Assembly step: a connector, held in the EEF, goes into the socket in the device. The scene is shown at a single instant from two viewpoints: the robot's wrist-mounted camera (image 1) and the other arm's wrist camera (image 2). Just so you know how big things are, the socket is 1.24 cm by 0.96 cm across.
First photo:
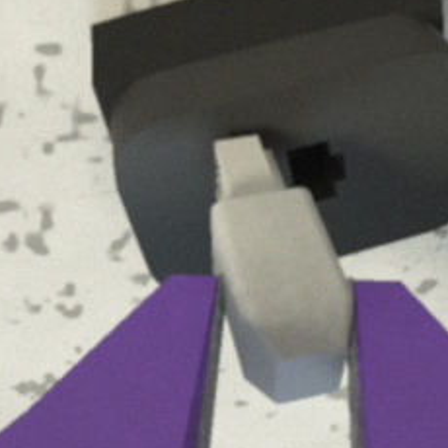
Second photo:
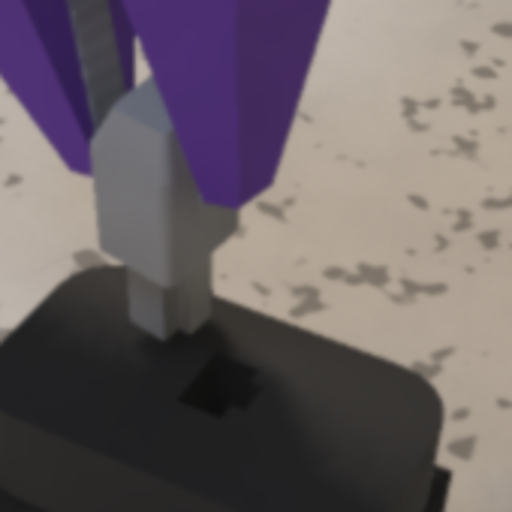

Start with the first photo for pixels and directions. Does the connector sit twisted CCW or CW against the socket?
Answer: It sits twisted 10° CW.

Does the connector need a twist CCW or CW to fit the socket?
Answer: It needs a 10° twist CCW.

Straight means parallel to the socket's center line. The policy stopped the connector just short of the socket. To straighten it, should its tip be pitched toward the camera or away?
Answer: Its tip should be pitched away from the camera.

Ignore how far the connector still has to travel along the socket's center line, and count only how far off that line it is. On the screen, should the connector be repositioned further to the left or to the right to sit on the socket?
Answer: It should be repositioned further to the right.

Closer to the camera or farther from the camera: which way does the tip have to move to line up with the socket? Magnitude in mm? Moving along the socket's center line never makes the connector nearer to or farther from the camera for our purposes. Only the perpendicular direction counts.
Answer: Farther, 10.0 mm

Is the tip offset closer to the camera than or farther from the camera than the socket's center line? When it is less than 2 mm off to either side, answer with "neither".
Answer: Closer

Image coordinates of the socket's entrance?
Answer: [312, 174]

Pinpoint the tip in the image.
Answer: [235, 165]

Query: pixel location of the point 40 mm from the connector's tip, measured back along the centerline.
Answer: [308, 374]

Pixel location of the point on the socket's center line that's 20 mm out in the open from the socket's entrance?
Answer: [347, 248]

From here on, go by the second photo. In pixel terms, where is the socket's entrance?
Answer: [218, 384]

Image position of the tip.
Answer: [172, 309]

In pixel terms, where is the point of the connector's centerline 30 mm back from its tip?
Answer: [166, 159]

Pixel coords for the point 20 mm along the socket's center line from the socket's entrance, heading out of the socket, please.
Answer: [225, 277]

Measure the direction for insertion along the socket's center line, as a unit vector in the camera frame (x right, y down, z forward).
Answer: [-0.07, 0.73, 0.68]

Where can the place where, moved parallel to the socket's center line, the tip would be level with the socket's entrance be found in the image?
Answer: [171, 325]

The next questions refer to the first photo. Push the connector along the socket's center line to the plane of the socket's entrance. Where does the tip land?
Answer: [232, 154]
